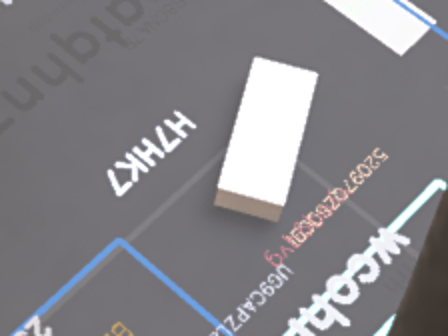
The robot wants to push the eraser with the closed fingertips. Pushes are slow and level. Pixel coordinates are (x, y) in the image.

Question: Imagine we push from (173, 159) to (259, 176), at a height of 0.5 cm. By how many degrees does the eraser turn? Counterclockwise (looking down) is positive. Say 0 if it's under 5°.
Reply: 28
